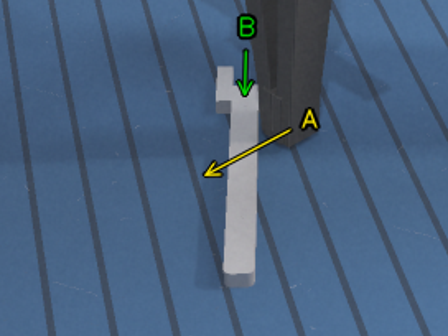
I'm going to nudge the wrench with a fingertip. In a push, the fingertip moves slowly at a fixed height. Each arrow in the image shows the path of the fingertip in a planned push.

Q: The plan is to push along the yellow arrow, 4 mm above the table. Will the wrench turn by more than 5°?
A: Yes
